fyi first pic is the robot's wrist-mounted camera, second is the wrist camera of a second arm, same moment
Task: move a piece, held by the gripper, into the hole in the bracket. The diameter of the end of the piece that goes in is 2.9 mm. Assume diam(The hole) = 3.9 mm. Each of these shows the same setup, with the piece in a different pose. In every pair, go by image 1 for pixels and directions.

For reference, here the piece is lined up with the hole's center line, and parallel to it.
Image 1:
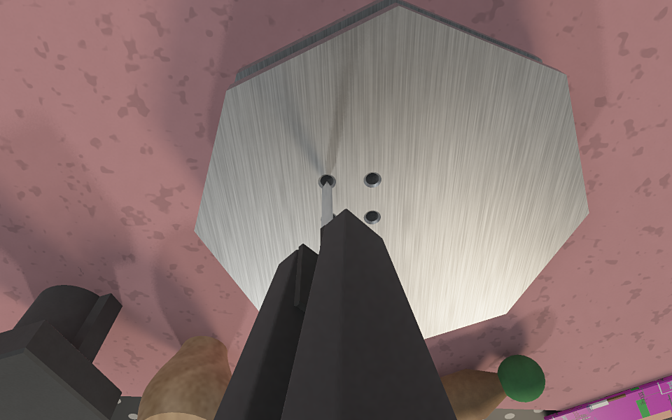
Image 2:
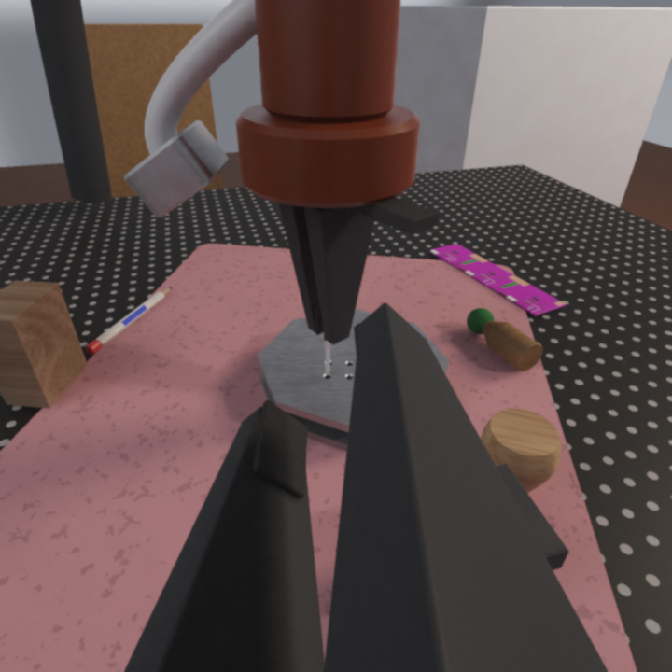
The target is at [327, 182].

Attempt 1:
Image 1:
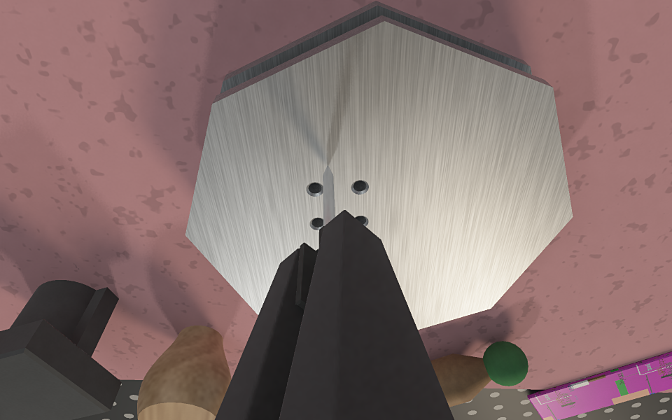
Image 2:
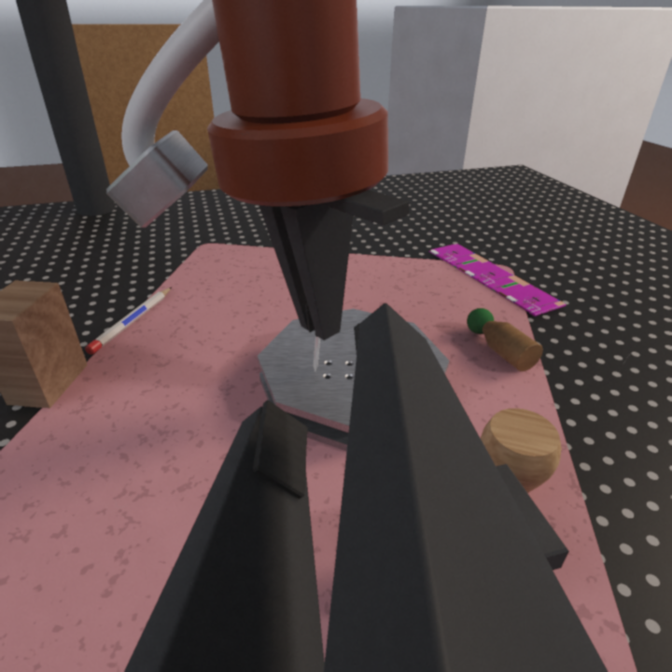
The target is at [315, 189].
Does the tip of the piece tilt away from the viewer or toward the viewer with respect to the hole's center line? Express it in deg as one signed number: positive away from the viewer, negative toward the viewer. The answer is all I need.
-5
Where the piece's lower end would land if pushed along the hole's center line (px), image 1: [327, 166]
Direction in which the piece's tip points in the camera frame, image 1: [-0.03, -0.68, 0.74]

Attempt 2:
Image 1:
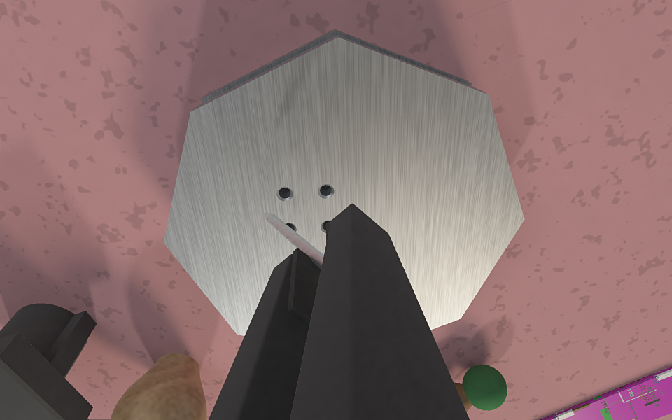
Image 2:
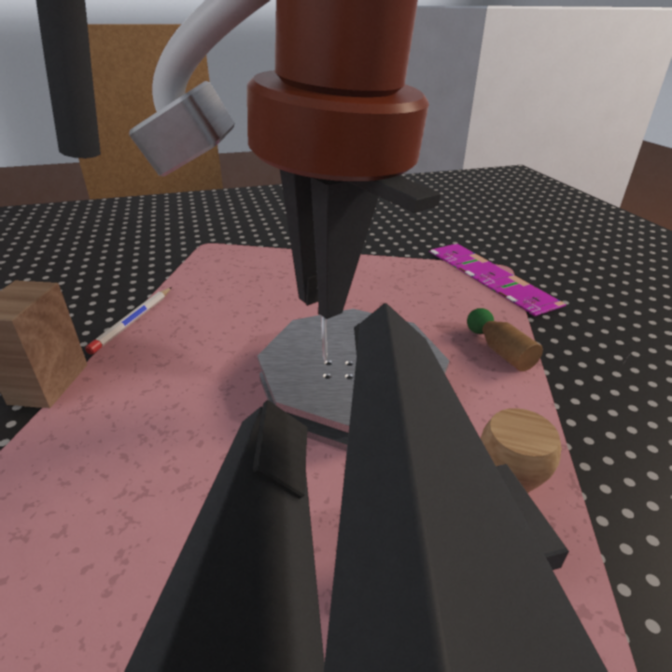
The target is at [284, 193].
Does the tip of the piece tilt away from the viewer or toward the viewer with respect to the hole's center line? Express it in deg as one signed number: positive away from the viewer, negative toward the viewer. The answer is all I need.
12
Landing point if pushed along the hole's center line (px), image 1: [269, 191]
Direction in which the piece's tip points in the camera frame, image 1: [-0.53, -0.33, 0.78]

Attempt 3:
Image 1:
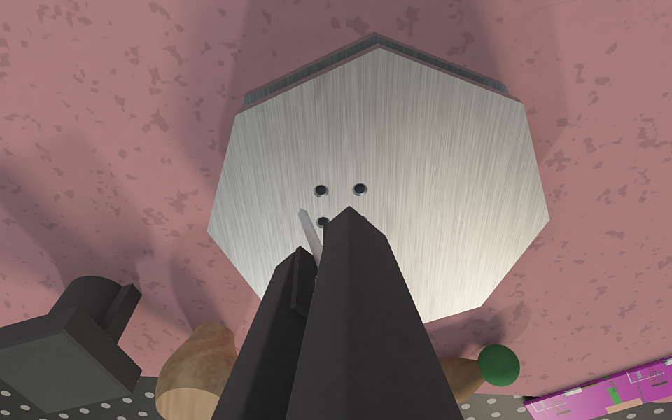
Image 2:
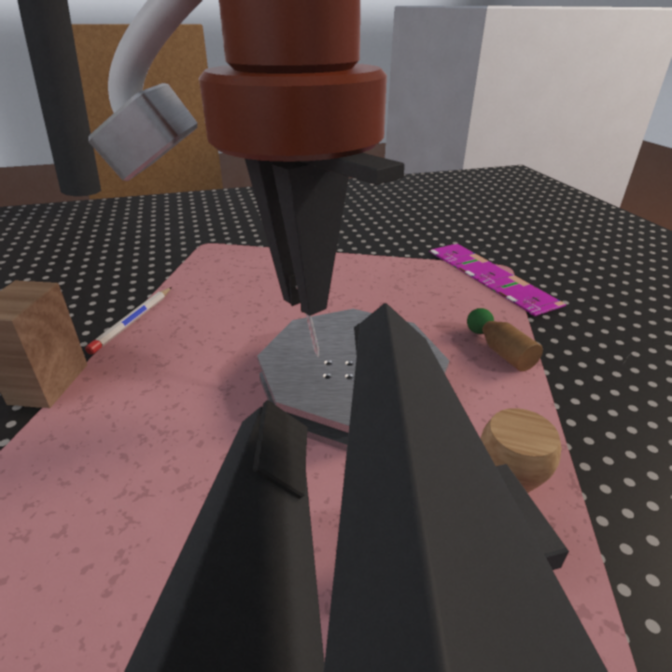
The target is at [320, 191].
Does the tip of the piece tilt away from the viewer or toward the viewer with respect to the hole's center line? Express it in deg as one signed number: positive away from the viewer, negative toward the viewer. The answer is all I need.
15
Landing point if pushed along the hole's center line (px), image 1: [304, 178]
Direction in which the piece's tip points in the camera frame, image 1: [-0.22, -0.35, 0.91]

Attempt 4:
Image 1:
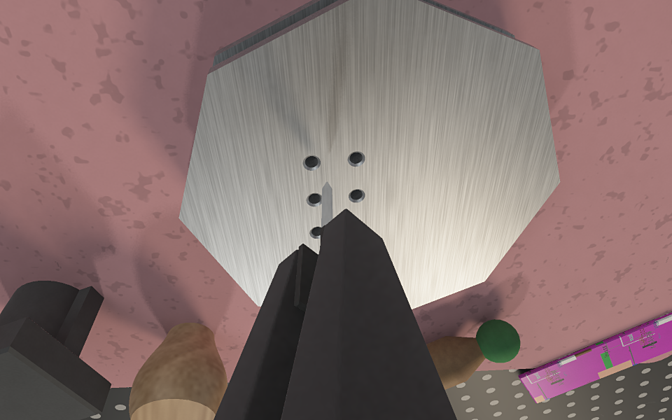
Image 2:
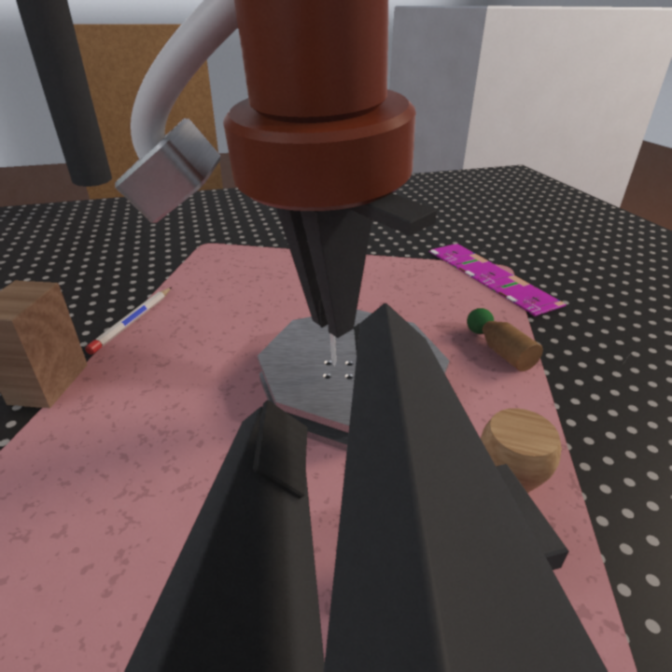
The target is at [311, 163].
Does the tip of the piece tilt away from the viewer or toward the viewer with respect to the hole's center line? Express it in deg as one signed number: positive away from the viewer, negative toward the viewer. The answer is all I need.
3
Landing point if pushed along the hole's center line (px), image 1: [325, 173]
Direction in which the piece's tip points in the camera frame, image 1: [-0.02, -0.55, 0.83]
